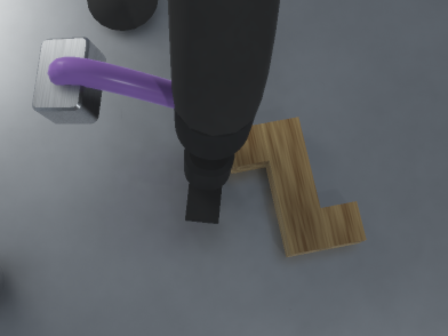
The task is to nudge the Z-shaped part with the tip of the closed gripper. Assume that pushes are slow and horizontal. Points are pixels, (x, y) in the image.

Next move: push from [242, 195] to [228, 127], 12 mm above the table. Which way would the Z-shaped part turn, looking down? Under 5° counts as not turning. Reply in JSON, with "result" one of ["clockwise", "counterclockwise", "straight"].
{"result": "clockwise"}

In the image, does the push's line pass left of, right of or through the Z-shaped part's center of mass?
Left of it

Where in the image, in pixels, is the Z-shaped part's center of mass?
[292, 187]

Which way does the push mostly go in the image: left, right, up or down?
up
